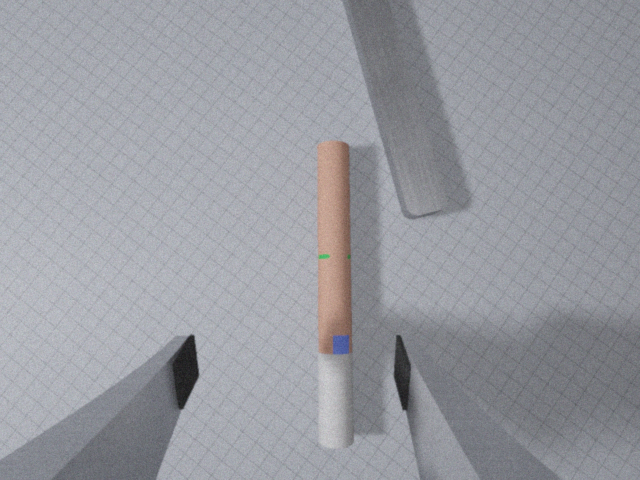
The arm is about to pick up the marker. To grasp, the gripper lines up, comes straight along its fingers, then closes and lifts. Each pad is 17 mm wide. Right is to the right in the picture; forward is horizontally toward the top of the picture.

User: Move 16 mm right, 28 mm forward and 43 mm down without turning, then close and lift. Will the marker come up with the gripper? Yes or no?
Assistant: Yes
